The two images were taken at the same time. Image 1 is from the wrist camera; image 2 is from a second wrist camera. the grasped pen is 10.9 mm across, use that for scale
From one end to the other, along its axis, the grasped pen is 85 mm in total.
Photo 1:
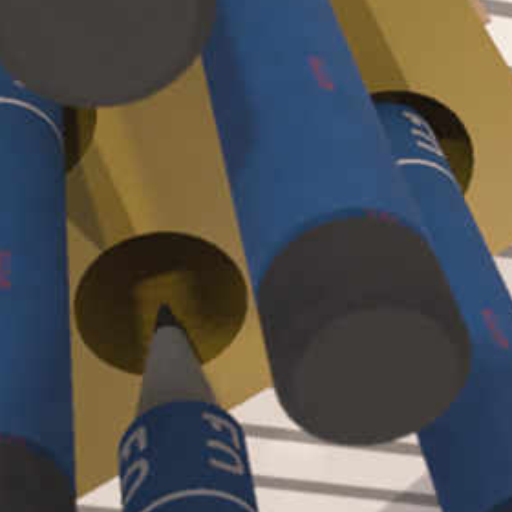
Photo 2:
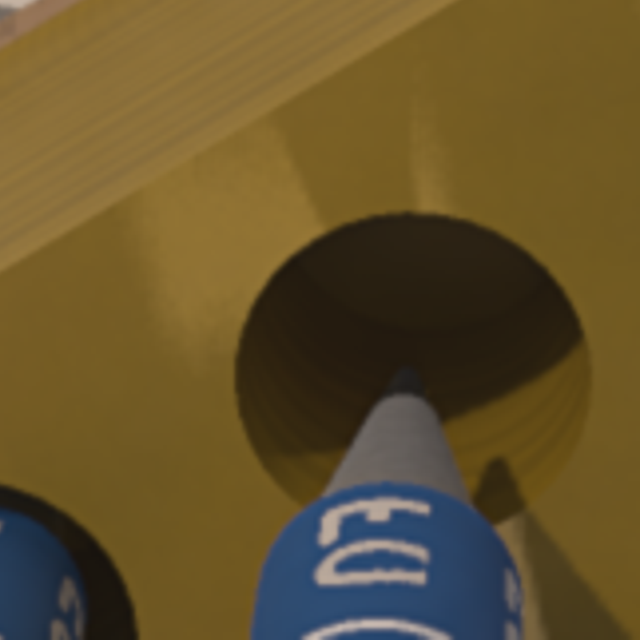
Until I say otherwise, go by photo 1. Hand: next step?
It's lined up and straight, so slide it straight in.
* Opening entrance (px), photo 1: (161, 306)
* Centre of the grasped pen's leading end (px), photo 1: (164, 308)
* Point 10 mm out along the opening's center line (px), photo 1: (169, 367)
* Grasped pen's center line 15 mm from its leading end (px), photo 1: (176, 403)
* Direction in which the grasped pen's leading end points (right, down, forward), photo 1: [-0.16, -0.48, 0.86]
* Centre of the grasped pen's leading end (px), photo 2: (407, 377)
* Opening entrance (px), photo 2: (413, 380)
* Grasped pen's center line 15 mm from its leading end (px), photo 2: (395, 527)
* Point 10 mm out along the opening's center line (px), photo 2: (405, 475)
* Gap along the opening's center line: 0.2 mm
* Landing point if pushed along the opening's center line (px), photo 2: (407, 376)
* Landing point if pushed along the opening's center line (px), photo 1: (164, 307)
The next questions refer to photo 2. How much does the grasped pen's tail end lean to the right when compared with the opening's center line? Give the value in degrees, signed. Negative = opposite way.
0
